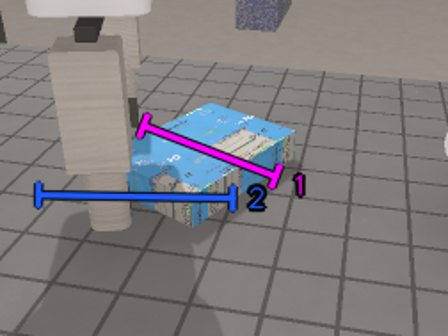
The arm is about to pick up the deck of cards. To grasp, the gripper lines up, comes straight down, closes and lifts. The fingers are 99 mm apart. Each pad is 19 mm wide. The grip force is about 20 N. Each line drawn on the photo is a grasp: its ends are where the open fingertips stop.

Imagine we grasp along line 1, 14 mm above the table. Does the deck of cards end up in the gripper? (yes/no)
yes
